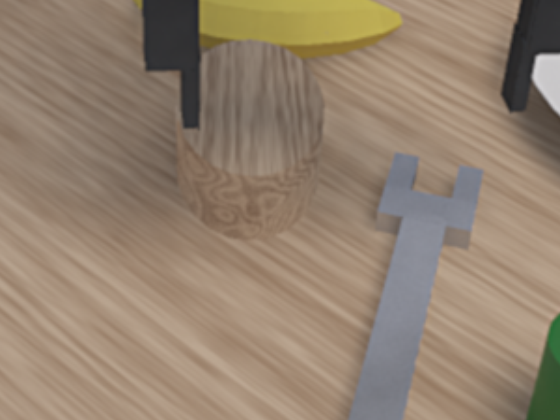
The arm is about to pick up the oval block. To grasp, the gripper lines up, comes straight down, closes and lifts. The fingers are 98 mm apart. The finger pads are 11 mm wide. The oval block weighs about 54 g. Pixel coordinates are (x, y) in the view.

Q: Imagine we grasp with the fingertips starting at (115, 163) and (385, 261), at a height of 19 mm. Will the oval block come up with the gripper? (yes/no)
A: no
